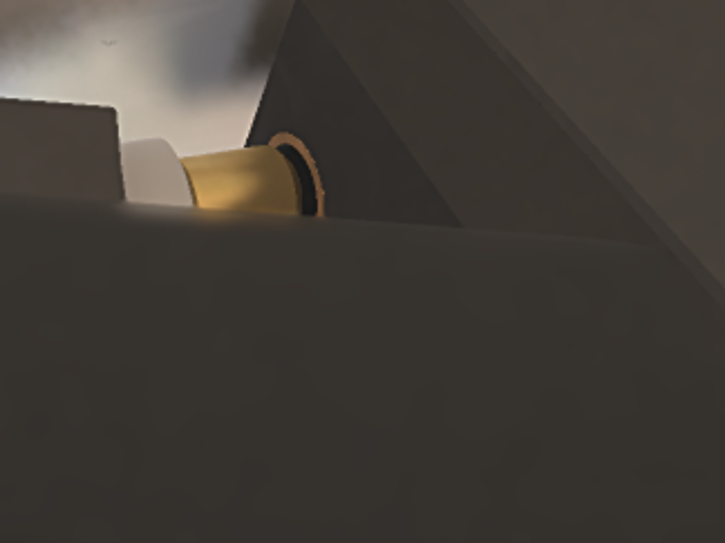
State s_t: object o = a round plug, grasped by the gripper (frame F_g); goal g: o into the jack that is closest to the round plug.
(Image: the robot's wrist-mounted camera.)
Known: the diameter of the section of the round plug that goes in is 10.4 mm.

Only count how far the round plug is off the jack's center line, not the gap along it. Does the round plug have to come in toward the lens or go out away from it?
in
